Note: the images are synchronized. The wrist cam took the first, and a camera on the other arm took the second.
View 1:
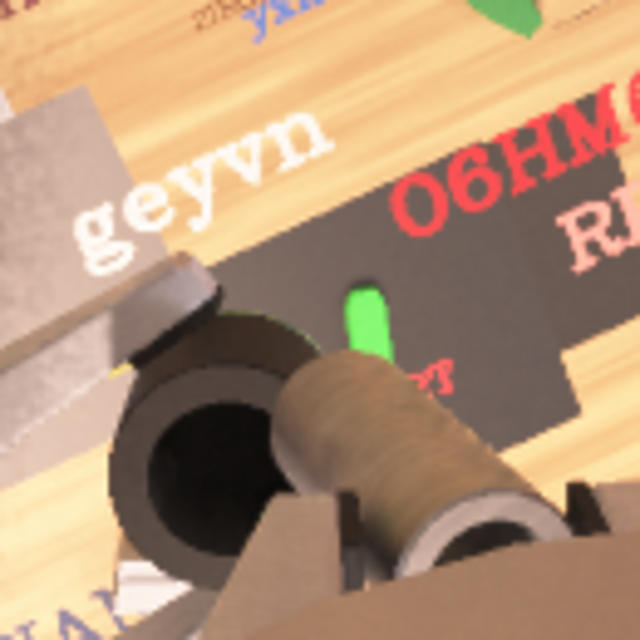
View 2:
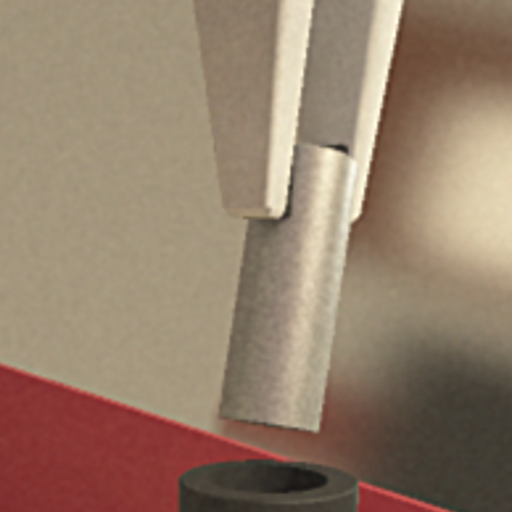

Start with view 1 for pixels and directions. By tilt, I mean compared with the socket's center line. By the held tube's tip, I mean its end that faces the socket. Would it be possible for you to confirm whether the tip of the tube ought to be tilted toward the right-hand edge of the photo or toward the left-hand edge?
It ought to be tilted toward the right-hand edge.

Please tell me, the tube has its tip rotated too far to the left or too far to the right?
Too far to the left.

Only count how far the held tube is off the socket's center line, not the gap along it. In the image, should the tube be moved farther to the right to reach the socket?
No

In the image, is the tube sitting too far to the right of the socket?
Yes

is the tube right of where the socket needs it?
yes

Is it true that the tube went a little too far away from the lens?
No
